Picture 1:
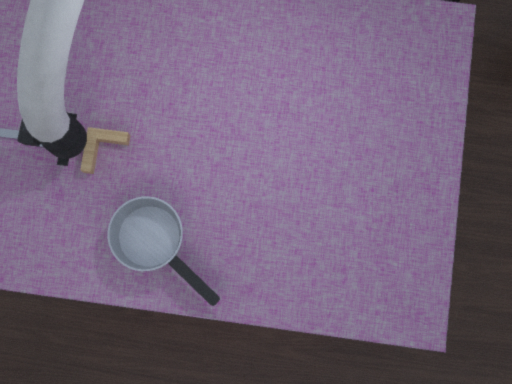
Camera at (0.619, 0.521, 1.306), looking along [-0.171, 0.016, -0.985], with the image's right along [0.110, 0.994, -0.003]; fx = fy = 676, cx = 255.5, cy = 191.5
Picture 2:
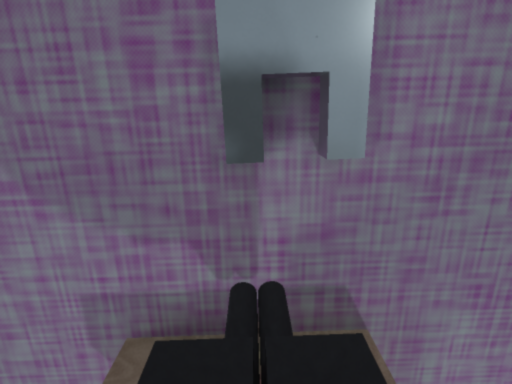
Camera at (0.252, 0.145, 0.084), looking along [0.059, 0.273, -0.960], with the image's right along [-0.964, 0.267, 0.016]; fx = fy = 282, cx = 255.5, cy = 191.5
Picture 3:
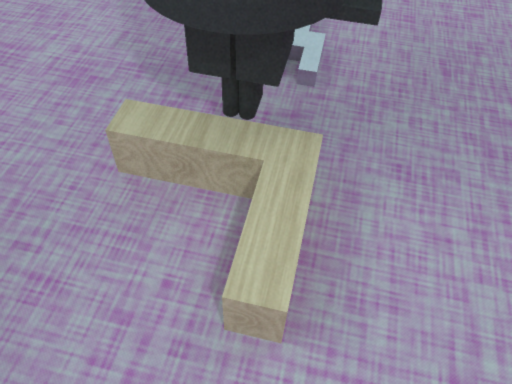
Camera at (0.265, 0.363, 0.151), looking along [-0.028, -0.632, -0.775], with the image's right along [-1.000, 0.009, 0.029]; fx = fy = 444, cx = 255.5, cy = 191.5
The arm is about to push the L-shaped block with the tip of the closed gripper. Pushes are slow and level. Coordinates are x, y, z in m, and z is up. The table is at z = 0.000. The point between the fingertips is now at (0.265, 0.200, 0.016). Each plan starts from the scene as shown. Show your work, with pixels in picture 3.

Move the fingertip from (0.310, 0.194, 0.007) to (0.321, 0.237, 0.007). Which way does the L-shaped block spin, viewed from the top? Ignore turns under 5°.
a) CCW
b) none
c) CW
Center of mass: (236, 187)
Path: (151, 110) to (113, 176)
Looking along the push, its line passes 0.054 m right of the center of mass.
Pushing on the right turns it counterclockwise.
Answer: a

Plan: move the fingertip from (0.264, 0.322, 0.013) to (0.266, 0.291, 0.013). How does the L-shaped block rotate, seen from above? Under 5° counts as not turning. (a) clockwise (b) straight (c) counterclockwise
Center of mass: (236, 187)
Path: (244, 376) to (239, 284)
Looking along the push, its line passes 0.001 m left of the center of mass.
That leaves almost no lever to turn it.
Answer: b

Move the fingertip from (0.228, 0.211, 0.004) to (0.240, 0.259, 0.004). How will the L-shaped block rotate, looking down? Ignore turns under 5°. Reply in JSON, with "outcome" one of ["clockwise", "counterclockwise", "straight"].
Center of mass: (236, 187)
Path: (321, 139) to (304, 223)
Looking along the push, its line passes 0.029 m left of the center of mass.
Pushing on the left turns it clockwise.
Answer: {"outcome": "clockwise"}

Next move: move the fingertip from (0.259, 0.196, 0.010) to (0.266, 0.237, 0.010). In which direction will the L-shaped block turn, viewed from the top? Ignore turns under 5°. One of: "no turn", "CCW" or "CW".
Center of mass: (236, 187)
Path: (256, 110) to (241, 173)
The line of the push goes through the center of mass.
That leaves almost no lever to turn it.
Answer: no turn

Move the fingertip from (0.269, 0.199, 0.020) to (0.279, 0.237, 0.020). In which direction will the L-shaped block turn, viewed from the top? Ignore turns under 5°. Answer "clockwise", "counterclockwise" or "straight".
Center of mass: (236, 187)
Path: (234, 96) to (210, 154)
Looking along the push, its line passes 0.013 m right of the center of mass.
Pushing on the right turns it counterclockwise.
Answer: counterclockwise

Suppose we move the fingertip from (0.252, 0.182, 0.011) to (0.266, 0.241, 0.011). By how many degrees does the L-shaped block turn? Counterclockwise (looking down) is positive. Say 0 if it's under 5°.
Center of mass: (236, 187)
Path: (270, 88) to (240, 177)
The line of the push goes through the center of mass.
That leaves almost no lever to turn it.
Answer: 0
